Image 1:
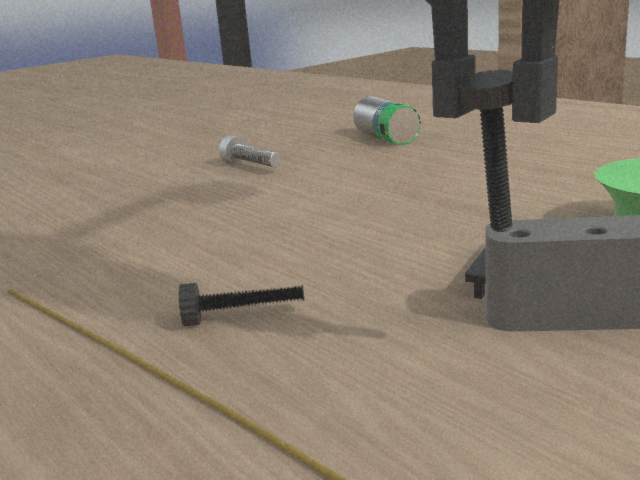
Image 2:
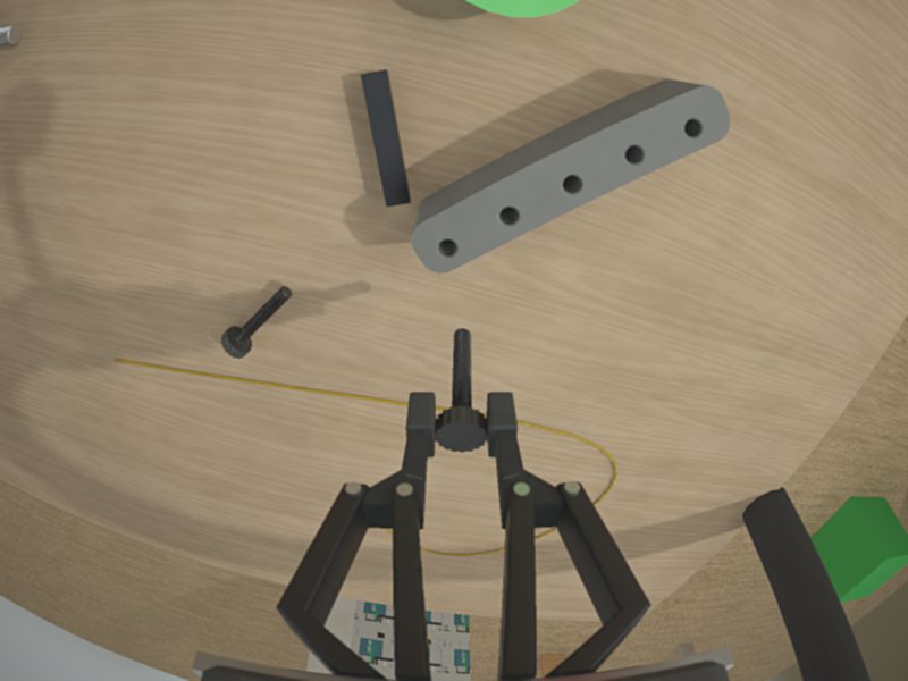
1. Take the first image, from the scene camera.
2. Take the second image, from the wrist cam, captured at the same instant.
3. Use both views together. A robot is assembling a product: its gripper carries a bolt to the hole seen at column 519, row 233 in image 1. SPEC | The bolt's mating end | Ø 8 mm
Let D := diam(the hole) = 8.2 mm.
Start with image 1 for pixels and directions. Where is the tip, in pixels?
(501, 227)
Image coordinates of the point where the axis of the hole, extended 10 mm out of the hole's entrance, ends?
(519, 209)
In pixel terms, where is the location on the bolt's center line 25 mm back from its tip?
(496, 163)
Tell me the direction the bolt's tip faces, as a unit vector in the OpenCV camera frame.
[0.19, 0.87, 0.46]
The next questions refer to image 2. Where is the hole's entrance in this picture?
(447, 248)
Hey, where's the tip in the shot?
(462, 334)
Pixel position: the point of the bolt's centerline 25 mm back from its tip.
(461, 376)
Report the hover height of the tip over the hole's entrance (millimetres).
15.1
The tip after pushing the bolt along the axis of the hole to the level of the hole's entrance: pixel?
(461, 316)
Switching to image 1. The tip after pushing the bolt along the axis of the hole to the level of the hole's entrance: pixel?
(501, 265)
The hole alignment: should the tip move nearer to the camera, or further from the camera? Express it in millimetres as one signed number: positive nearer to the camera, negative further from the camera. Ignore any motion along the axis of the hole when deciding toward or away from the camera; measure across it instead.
-34.0
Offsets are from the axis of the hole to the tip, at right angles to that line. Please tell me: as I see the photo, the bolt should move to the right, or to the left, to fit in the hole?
To the right
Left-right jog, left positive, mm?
-6.7 mm
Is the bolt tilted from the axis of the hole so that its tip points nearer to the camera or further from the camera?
further
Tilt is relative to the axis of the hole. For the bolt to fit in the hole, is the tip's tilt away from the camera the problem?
Yes
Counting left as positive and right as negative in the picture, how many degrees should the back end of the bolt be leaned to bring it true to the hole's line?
-5°
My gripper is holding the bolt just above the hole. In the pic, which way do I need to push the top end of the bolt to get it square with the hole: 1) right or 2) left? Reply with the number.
1
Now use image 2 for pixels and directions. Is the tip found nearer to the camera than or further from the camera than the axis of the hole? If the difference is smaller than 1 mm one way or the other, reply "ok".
further
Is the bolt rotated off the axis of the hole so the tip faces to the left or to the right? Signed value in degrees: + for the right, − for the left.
1
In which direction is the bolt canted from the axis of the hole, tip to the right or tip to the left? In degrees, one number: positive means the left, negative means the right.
-1
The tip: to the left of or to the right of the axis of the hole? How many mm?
6.3 mm right
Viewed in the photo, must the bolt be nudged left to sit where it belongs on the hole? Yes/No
Yes
